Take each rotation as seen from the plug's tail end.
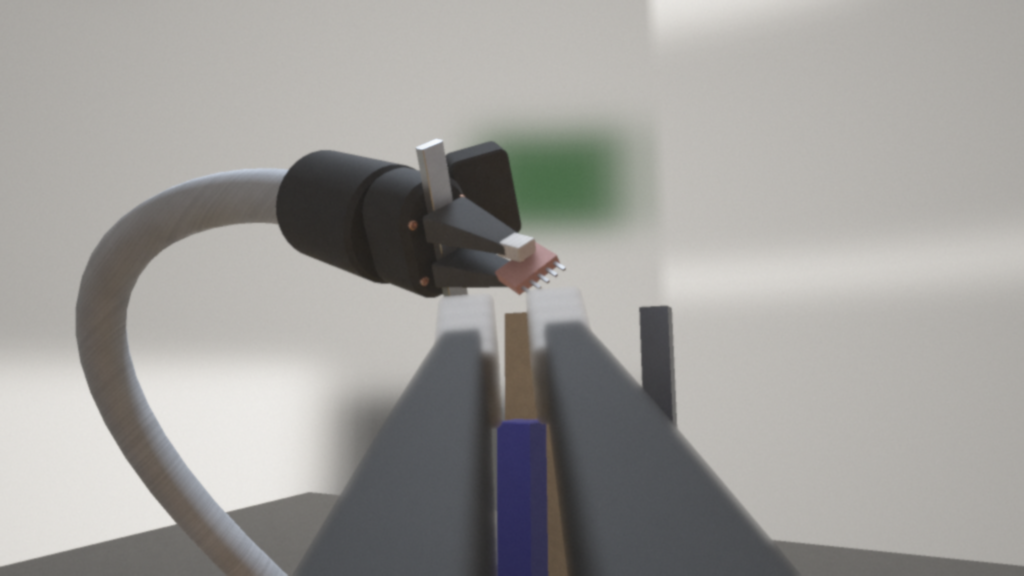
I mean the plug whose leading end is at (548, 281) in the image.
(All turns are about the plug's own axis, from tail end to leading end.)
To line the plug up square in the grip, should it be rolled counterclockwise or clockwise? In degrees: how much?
counterclockwise, 18°
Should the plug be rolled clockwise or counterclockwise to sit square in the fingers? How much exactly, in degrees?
counterclockwise, 18°
